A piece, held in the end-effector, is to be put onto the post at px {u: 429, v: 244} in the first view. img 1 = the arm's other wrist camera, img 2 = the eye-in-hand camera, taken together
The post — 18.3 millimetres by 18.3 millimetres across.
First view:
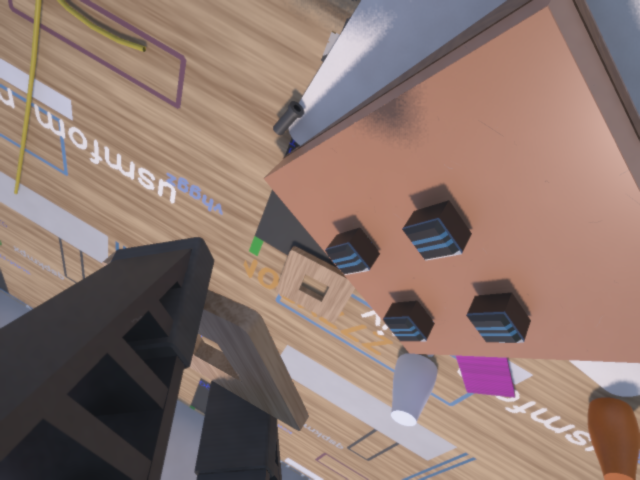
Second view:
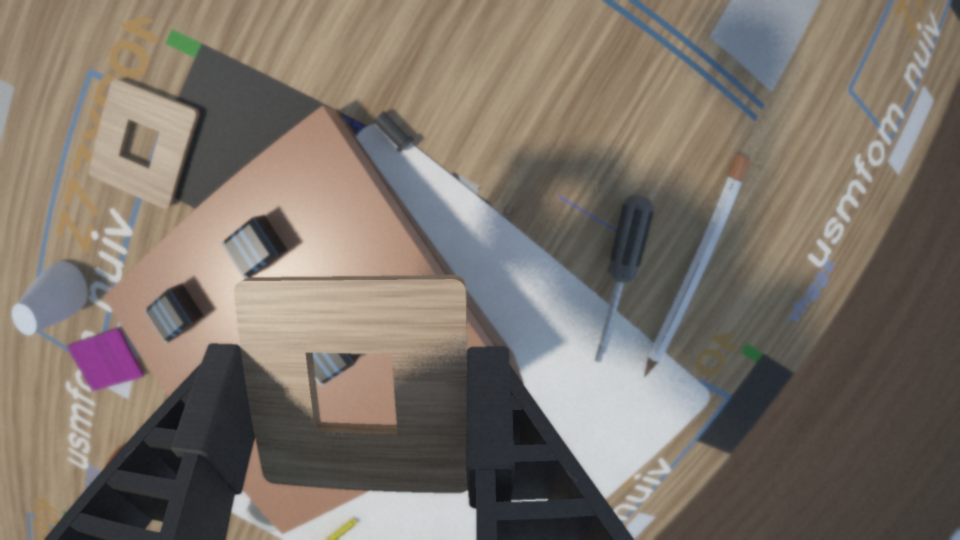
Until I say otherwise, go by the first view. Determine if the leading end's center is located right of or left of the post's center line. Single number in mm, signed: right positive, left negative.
-39.6
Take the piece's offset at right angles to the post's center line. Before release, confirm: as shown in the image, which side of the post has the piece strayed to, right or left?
Left
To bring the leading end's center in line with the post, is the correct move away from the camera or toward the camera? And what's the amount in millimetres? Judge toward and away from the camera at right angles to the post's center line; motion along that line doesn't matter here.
19.1 mm away
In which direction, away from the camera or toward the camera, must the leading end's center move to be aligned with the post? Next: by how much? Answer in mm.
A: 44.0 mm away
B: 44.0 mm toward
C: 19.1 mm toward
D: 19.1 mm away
D
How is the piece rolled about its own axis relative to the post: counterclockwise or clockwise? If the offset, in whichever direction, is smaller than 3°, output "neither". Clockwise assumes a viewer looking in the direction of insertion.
clockwise
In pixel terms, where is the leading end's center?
(216, 336)
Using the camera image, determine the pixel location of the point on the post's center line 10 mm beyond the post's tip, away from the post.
(419, 261)
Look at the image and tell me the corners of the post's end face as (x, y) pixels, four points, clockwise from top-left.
(406, 235), (434, 228), (453, 254), (424, 259)
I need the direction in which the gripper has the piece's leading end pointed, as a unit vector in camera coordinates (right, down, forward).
[0.53, -0.66, 0.54]
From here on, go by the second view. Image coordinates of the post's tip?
(322, 359)
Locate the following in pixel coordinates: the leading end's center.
(356, 386)
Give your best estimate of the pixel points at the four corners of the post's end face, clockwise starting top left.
(298, 353), (325, 336), (346, 365), (319, 382)
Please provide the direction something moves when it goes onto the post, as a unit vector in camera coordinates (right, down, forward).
[0.01, -0.18, 0.98]
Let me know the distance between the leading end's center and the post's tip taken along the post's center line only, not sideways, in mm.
85.3
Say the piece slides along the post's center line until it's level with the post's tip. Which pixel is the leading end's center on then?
(408, 297)
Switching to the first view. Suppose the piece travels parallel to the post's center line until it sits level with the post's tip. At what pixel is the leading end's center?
(363, 160)
